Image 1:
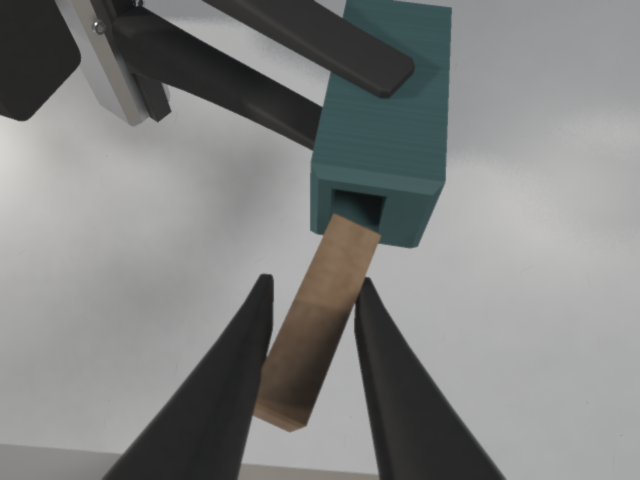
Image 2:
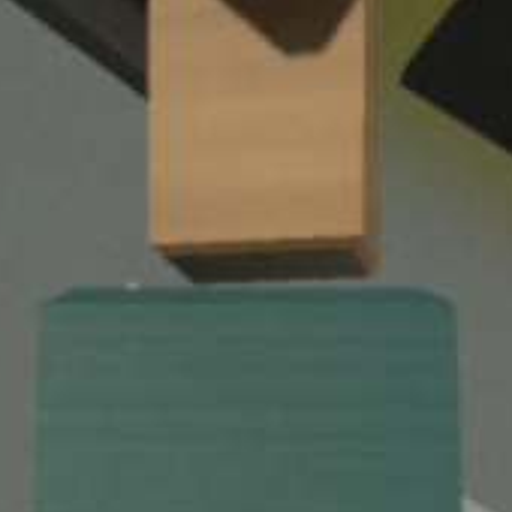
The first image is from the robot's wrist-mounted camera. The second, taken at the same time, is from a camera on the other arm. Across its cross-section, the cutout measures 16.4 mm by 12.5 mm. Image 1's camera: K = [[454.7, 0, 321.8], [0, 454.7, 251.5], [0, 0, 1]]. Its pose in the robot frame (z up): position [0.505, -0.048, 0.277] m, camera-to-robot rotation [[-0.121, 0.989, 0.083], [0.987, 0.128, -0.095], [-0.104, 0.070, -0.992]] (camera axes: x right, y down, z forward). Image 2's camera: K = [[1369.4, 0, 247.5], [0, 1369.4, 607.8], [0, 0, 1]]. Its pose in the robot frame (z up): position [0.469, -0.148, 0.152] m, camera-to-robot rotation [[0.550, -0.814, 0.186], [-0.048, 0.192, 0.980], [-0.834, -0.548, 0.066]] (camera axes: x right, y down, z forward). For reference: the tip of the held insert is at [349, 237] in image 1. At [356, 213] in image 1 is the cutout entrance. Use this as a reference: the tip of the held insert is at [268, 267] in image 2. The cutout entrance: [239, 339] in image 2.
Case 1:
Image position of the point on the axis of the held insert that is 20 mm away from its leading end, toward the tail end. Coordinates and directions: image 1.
[317, 312]
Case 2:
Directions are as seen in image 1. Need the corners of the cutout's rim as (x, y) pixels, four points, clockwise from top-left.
[331, 188], [388, 196], [378, 235], [328, 227]
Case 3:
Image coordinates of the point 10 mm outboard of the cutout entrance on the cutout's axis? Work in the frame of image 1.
[351, 250]
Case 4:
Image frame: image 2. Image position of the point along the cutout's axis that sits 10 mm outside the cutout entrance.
[239, 215]
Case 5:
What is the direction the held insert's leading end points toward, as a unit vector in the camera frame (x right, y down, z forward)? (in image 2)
[0.00, 1.00, 0.03]
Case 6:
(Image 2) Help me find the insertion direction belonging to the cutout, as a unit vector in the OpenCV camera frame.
[0.00, 0.98, -0.19]
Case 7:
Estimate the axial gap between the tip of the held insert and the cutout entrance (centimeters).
0.54
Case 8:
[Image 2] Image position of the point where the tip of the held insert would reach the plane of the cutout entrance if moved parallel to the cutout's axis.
[269, 335]
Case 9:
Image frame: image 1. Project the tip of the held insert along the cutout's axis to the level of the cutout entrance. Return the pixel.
[352, 218]
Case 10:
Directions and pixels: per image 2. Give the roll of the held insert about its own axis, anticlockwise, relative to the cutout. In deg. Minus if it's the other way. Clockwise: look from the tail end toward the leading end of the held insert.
-11
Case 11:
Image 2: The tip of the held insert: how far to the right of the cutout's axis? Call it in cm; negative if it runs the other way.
0.22
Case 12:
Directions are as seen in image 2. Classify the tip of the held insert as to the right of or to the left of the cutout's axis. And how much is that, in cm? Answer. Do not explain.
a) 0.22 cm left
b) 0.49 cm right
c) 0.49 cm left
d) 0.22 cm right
d
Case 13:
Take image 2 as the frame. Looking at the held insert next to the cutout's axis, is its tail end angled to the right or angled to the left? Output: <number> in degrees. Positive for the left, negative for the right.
0
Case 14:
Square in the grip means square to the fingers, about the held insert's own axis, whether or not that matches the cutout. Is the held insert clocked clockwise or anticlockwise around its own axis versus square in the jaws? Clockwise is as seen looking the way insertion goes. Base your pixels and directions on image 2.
Clockwise
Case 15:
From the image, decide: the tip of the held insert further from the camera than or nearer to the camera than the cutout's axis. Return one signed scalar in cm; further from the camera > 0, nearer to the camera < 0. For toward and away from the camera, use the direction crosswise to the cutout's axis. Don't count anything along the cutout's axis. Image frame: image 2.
-0.07
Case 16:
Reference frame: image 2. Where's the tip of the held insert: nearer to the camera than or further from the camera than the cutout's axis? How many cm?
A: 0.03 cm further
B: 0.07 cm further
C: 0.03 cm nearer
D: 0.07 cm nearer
D
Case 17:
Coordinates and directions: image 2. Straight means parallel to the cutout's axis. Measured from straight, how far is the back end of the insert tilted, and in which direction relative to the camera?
13°, toward the camera
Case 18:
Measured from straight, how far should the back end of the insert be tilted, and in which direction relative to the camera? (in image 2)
13°, away from the camera
